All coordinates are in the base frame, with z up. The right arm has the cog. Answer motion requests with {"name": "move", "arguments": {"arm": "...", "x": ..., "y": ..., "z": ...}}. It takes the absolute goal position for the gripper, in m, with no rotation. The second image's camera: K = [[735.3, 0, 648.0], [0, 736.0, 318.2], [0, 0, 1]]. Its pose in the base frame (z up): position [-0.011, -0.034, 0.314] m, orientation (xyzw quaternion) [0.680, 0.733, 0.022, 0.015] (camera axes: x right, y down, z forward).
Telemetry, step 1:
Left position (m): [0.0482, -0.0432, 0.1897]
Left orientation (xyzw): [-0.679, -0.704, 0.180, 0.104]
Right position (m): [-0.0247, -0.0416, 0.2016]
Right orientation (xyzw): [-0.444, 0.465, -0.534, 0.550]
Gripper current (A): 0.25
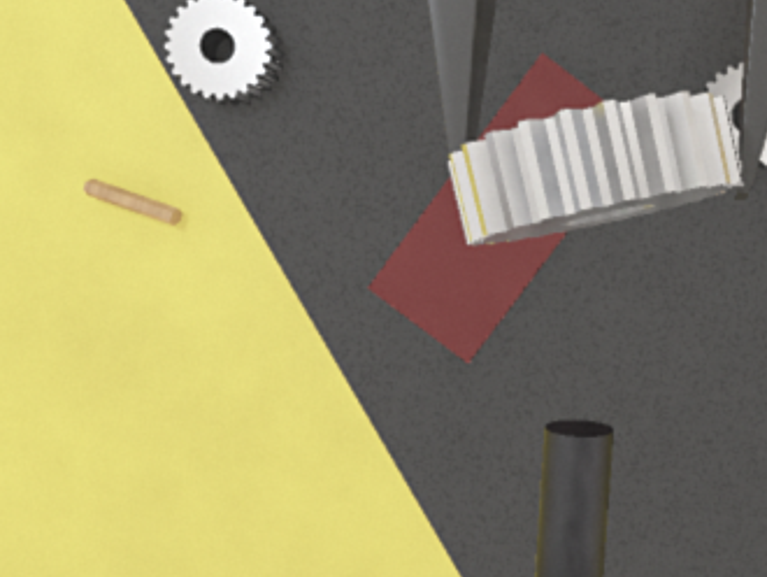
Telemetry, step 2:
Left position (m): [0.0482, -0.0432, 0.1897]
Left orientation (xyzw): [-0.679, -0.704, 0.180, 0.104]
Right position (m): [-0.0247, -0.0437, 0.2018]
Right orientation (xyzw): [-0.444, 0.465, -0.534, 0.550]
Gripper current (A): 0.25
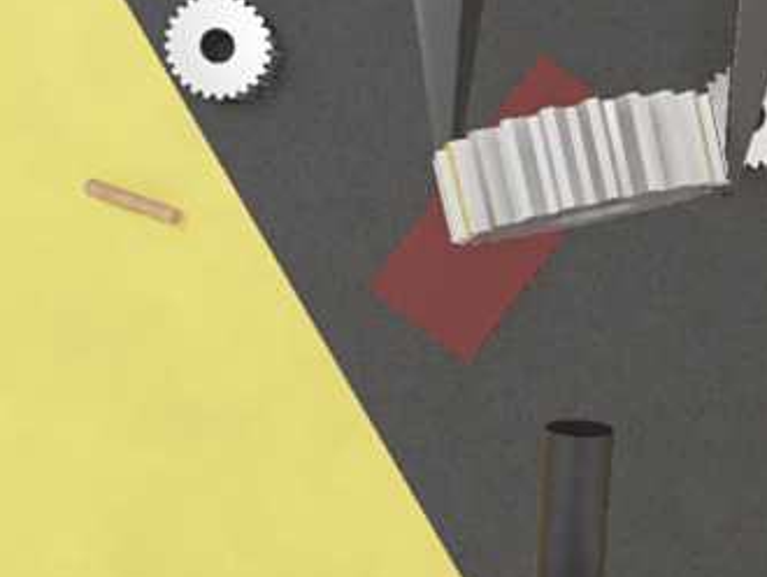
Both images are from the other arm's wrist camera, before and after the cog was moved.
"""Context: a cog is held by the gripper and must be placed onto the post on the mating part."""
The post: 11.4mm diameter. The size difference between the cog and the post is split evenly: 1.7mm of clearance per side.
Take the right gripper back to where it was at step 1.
{"name": "move", "arguments": {"arm": "right", "x": -0.0247, "y": -0.0416, "z": 0.2016}}
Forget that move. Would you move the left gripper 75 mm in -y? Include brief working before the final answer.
Now at [0.0482, -0.0432, 0.1897]
Move by [0.0000, -0.0750, 0.0000]
x: 0.0482 + 0.0000 = 0.0482
y: -0.0432 - 0.0750 = -0.1182
z: 0.1897 + 0.0000 = 0.1897
=> {"name": "move", "arguments": {"arm": "left", "x": 0.0482, "y": -0.1182, "z": 0.1897}}
